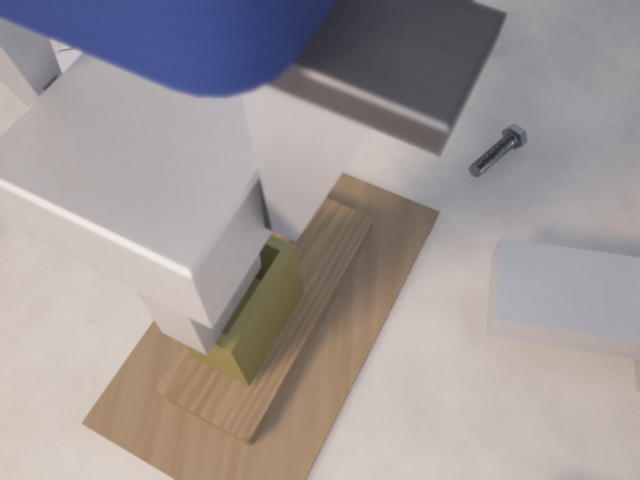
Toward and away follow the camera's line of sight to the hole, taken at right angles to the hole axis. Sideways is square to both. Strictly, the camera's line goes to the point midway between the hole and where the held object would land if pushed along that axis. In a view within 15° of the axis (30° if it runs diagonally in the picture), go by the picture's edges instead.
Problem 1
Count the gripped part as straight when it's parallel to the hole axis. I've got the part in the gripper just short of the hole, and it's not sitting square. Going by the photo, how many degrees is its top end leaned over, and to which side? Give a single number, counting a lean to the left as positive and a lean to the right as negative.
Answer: -2.9°
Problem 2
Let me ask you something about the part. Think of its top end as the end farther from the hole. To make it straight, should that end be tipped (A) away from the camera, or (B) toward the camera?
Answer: A
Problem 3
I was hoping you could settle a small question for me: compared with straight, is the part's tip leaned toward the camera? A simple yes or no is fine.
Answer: No
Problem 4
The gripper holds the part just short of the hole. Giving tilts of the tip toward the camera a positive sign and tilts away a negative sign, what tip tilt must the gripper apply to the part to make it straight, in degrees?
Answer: +3.1°
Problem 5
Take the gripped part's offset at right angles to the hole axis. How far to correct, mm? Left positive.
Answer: -9.2 mm
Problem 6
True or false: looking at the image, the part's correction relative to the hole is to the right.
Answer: True
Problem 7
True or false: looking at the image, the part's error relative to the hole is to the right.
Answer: False
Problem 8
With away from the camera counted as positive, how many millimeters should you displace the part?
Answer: 5.2 mm
